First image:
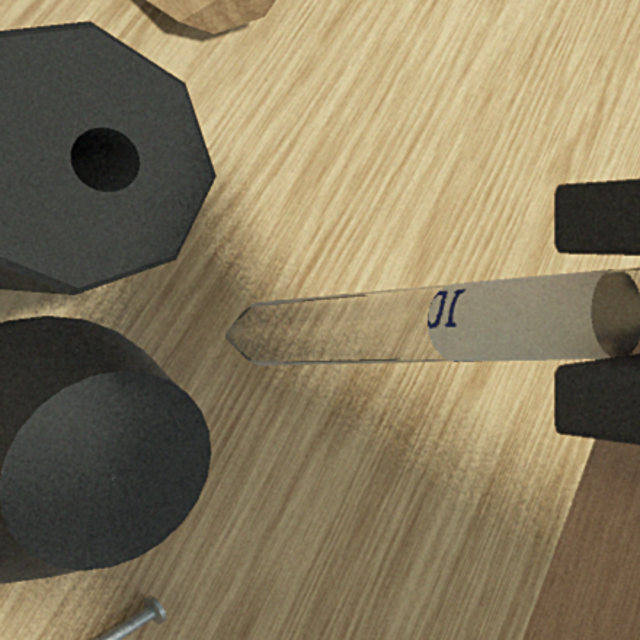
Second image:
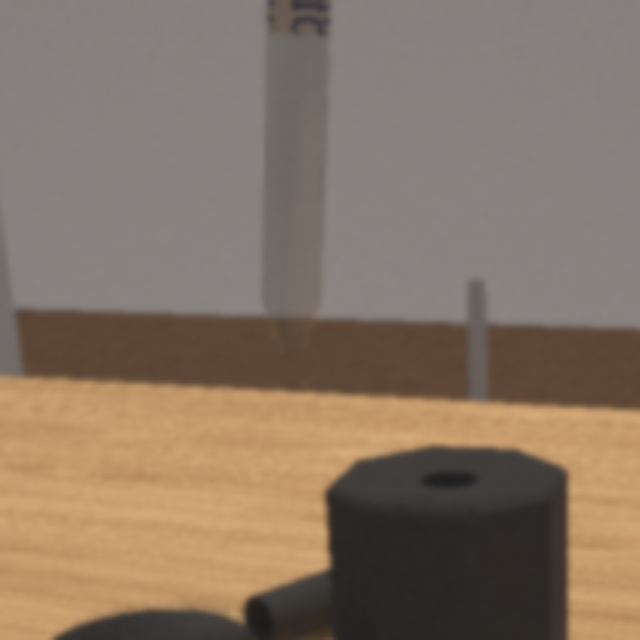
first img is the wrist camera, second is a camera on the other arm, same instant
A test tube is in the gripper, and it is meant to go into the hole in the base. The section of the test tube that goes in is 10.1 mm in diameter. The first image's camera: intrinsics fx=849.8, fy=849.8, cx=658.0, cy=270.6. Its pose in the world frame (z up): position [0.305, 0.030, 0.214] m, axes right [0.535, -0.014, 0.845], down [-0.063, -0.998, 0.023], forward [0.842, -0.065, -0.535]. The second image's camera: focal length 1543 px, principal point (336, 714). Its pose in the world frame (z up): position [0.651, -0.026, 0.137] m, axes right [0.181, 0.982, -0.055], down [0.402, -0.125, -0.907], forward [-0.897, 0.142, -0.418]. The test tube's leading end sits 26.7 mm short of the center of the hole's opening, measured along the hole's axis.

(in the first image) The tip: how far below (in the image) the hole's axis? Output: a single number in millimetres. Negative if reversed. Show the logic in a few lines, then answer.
Tip at (232, 335), hole at (106, 160)
Gap along the axis ≈ 26.7 mm
Pushed straight in, it lands at (147, 325)
Its miss has a component of 165.1 px down in the image
Scale that way ≈ 5.69 px/mm
Offset = 165.1 / 5.69 = 29.0 mm
Answer: +29.0
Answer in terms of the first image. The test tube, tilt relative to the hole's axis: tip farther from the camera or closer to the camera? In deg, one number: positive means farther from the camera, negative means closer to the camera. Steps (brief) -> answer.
Tip at (232, 335)
50 mm back along its center line: (449, 323)
If it were straight, that would be at (452, 359)
The difference has a component of 1.8 px closer to the camera
At about 5.69 px/mm, that's 1.8 / 5.69 = 0.3 mm
Its back end leans asin(0.3 / 50) = 0° that way
Answer: 0
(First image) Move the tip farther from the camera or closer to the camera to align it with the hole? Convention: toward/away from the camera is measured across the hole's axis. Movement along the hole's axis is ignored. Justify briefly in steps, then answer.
The first image: tip at (232, 335), hole at (106, 160)
The second image: tip at (289, 356), hole at (449, 479)
Let g be the gap along the axis, d the offset away from the first image's camera, and s the offset downward in the first image
s ≈ 29.0 mm
In the first image it looks 12.1 mm out along the axis: 0.42 g + 0.89 d - 0.18 s = 12.1
In the second image it looks 22.2 mm out along the axis: 0.96 g - 0.27 d - 0.05 s = 22.2
Solving: g = 26.6 mm, d = 6.9 mm
Answer: closer
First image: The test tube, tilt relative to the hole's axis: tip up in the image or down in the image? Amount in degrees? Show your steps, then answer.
Tip at (232, 335)
50 mm back along its center line: (449, 323)
If it were straight, that would be at (452, 359)
The difference has a component of 36.1 px up in the image
At about 7.61 px/mm, that's 36.1 / 7.61 = 4.7 mm
Its back end leans asin(4.7 / 50) = 5° that way, so its tip points down in the image
Answer: down, 5 degrees
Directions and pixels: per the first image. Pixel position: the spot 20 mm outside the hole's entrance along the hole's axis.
(168, 154)
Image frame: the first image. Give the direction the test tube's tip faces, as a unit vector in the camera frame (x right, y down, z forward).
[-0.84, 0.07, 0.54]
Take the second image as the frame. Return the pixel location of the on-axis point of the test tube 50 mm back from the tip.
(298, 44)
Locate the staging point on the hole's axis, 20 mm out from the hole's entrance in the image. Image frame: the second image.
(446, 372)
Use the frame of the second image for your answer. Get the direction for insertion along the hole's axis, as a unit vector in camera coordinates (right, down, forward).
[0.06, 0.91, 0.42]
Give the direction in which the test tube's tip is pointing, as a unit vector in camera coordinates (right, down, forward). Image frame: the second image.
[-0.04, 0.92, 0.40]
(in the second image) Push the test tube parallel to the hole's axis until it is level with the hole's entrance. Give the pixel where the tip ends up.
(299, 503)
